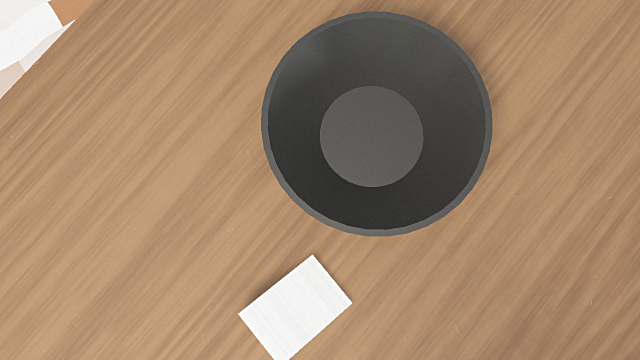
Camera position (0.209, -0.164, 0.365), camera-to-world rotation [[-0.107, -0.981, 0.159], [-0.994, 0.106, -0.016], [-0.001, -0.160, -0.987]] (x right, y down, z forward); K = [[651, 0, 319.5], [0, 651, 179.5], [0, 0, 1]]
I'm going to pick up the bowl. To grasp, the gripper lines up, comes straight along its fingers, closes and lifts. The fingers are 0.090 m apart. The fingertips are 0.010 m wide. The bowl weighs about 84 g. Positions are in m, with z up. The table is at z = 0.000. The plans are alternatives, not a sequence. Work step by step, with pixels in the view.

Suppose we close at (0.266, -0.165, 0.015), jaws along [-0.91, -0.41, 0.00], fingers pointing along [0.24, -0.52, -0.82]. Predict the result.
Open fingertips: (269, 109) and (353, 249)
Their height above the table: 0.015 m
Way in: clear.
The fingers overlap it by 0.028 m from their tips.
They meet a corner or a slope.
That's too steep for friction to hold.
Answer: It slips out as the fingers close.

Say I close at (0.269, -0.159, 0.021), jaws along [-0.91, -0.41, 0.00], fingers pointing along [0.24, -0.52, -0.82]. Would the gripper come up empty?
Open fingertips: (258, 102) and (342, 244)
Their height above the table: 0.021 m
Way in: clear.
The fingers overlap it by 0.022 m from their tips.
They meet a corner or a slope.
That's too steep for friction to hold.
Answer: Yes
